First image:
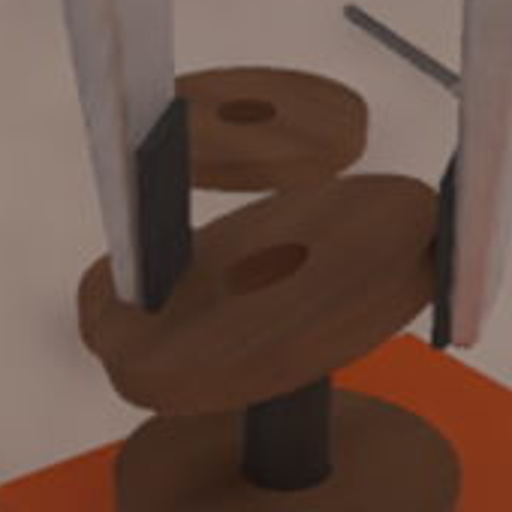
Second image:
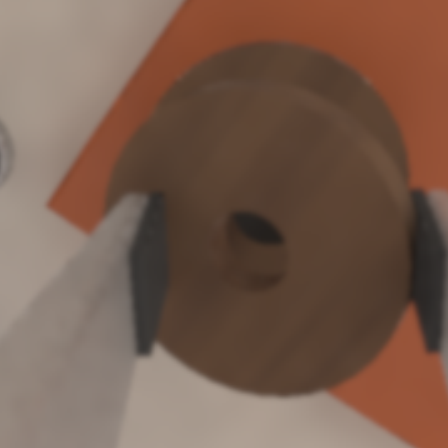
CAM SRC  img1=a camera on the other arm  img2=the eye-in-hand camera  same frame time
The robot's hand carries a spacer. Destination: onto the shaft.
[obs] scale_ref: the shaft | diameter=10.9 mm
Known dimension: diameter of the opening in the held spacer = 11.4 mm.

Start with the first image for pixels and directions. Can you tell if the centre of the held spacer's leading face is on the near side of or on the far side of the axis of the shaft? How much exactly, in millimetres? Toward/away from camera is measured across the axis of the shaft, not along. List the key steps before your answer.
The first image: leading end at (280, 311), shaft at (288, 365)
The second image: leading end at (264, 236), shaft at (270, 209)
Let g be the gap along the axis, d the offset away from the first image's camera, and s the offset to the right in the first image
s ≈ -1.2 mm
In the first image it looks 6.4 mm out along the axis: 0.88 g + 0.48 d = 6.4
In the second image it looks 3.7 mm out along the axis: 0.28 g - 0.91 d - 0.29 s = 3.7
Solving: g = 7.9 mm, d = -1.2 mm
So: 1.2 mm to the near side

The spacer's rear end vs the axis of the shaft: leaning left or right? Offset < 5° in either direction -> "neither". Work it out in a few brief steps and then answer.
Leading end at (280, 311)
10 mm back along its center line: (250, 237)
If it were straight, that would be at (281, 233)
The difference has a component of 31.4 px left
At about 8.66 px/mm, that's 31.4 / 8.66 = 3.6 mm
Its rear end leans asin(3.6 / 10) = 21° that way, so its leading end points right
So: left

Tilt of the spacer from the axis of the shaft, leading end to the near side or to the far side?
near side
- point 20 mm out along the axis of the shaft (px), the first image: (292, 212)
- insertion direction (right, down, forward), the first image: [0.05, 0.79, 0.61]
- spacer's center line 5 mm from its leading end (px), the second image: (250, 249)
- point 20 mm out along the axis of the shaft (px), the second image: (269, 255)
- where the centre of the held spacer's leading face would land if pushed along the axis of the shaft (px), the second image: (265, 219)
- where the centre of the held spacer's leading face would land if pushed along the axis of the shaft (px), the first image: (278, 370)
